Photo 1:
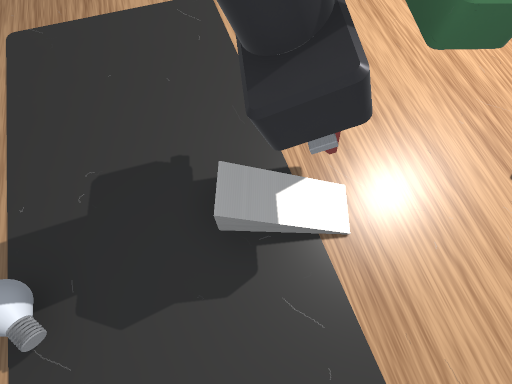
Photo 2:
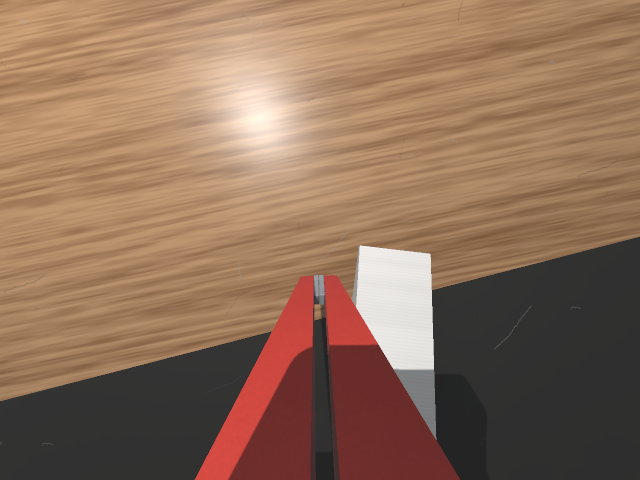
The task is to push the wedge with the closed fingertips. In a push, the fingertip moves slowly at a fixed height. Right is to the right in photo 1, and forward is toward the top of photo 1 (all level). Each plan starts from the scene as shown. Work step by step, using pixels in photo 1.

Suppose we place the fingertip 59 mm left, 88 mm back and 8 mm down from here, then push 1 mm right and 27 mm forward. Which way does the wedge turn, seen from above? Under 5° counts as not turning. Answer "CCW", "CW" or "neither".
Center of mass: [266, 201]
Path: [264, 246] to [265, 213]
Looking along the push, its line passes 2 mm left of the center of mass.
That leaves almost no lever to turn it.
Answer: neither

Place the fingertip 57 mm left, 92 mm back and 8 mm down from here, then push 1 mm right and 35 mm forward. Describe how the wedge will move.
Center of mass: [266, 201]
Path: [267, 250] to [267, 208]
The line of the push goes through the center of mass.
That leaves almost no lever to turn it.
Answer: It slides along with almost no turn.
